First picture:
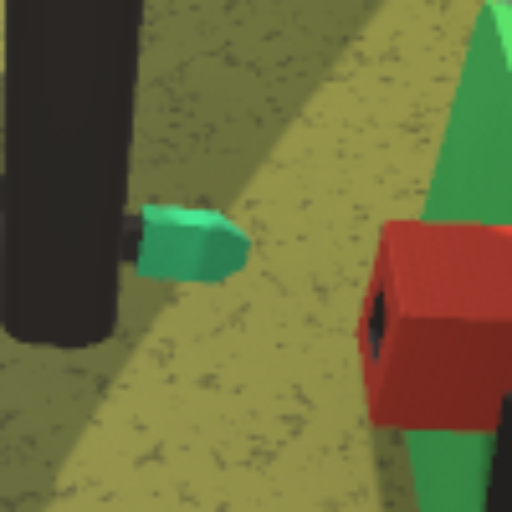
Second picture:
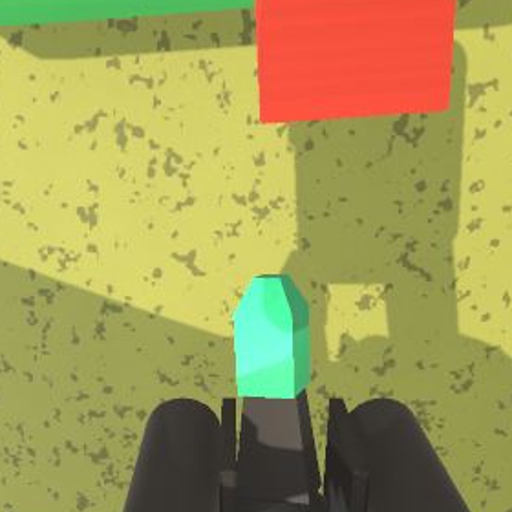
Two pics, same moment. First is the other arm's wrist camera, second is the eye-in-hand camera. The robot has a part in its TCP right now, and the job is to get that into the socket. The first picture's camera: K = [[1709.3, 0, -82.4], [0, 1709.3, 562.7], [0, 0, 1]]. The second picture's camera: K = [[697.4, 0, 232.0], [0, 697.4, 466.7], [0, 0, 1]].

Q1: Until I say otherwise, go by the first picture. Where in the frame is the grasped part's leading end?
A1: [246, 251]
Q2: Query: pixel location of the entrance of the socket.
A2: [377, 323]
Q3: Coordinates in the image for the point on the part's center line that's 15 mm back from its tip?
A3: [149, 241]
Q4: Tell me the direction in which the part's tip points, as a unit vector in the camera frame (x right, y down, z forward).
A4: [0.99, 0.10, 0.00]
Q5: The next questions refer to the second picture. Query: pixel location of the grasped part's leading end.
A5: [270, 276]
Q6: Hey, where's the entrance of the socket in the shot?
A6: [344, 118]
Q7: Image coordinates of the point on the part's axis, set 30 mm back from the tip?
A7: [277, 470]
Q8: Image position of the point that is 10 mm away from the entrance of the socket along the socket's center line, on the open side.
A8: [343, 197]
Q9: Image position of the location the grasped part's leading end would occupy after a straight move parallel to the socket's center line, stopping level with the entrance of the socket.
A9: [264, 123]
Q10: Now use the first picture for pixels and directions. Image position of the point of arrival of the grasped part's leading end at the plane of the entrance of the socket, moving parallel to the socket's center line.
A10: [374, 256]
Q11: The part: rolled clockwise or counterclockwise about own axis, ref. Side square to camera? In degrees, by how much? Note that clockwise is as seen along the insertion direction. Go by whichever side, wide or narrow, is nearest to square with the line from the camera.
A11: Hard to tell from this view: somewhere between 35 degrees clockwise and 7 degrees counterclockwise. A closer look or another angle would help.
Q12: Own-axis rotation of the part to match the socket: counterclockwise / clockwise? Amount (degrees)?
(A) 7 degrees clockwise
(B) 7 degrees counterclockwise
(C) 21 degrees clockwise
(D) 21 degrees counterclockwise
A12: C
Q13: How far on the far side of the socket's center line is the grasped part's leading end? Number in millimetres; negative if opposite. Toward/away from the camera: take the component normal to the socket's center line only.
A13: 6
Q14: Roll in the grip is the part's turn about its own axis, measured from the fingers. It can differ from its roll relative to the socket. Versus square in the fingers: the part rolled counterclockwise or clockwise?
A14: counterclockwise
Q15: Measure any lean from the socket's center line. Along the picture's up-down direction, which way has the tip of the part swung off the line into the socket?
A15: Downward
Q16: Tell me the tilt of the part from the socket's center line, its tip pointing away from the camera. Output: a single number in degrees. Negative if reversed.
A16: 2
